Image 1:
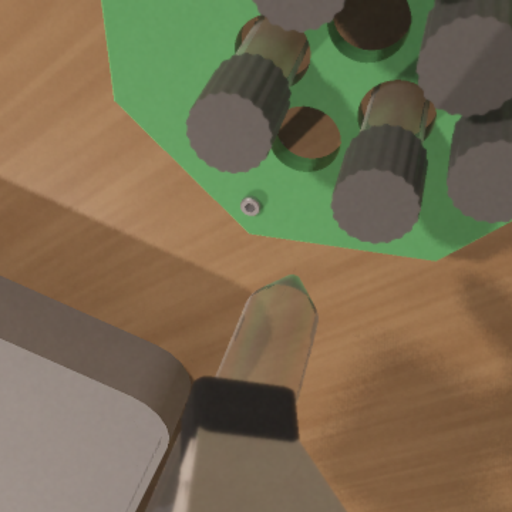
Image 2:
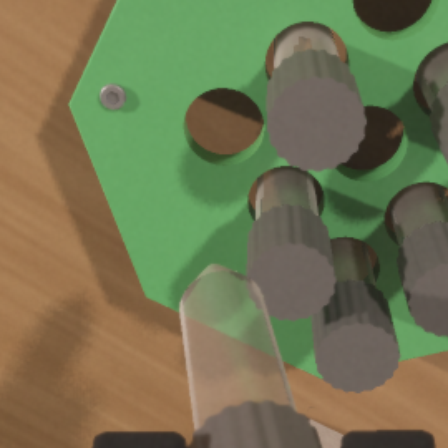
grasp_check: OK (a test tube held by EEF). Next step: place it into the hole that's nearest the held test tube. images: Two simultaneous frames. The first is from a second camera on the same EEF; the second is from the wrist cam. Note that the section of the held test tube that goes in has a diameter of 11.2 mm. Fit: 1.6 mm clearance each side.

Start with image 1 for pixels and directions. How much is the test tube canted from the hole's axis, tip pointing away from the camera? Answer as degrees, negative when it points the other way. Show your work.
If it were straight, the test tube would be seen about 41° from end-on
It's seen about 33° from end-on
Its back end leans 41 - 33 = 8° toward the camera, so its tip points away from the camera
Answer: +8
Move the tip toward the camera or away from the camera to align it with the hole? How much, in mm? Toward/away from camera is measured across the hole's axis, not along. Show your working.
Image 1: tip at [292, 282], hole at [304, 140]
Image 2: tip at [214, 272], hole at [223, 127]
Let g be the gap along the axis, d the offset away from image 1's camera, and s the offset to the right in image 1
s ≈ 6.5 mm
In image 1 it looks 21.0 mm out along the axis: 0.51 g + 0.86 d - 0.04 s = 21.0
In image 2 it looks 0.7 mm across the axis (right is positive): -0.99 d + 0.15 s = 0.7
Solving: g = 41.2 mm, d = 0.3 mm
Answer: Toward, 0.3 mm
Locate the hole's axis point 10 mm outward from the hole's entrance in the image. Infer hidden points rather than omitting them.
[294, 166]
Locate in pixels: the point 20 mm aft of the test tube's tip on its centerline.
[267, 355]
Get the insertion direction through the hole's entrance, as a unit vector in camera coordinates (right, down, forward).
[0.28, -0.67, 0.68]
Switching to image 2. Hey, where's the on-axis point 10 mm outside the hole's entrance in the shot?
[221, 148]
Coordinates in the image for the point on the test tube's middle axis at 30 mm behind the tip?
[241, 397]
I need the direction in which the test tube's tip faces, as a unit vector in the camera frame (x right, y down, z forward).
[-0.14, -0.50, 0.85]
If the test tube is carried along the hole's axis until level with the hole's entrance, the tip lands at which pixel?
[224, 162]
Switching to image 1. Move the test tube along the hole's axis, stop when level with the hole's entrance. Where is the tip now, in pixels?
[335, 152]
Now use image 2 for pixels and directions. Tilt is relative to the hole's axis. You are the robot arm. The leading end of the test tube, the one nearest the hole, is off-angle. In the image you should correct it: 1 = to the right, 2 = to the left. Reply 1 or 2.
1
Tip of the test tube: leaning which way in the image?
Left
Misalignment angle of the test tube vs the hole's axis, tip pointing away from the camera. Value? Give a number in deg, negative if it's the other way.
+2
